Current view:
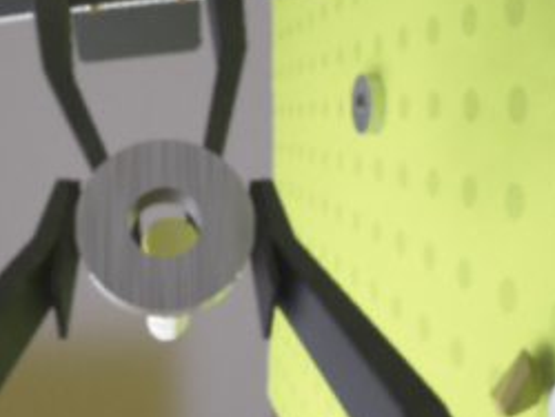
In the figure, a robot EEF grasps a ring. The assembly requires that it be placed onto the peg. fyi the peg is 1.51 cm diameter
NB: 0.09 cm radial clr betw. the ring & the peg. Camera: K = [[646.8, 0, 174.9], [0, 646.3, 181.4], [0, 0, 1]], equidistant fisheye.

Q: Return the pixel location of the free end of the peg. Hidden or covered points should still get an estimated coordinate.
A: [170, 242]
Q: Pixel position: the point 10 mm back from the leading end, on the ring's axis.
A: [165, 223]
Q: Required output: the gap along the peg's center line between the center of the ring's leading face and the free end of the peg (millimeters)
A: 9.7
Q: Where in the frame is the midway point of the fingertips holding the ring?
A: [165, 205]
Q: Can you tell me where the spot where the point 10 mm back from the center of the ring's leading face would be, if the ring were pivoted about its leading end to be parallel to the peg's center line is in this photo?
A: [165, 223]
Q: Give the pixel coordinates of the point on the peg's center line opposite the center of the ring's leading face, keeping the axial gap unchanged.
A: [171, 232]
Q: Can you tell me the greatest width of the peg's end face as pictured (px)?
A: 48
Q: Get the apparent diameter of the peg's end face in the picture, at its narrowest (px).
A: 46
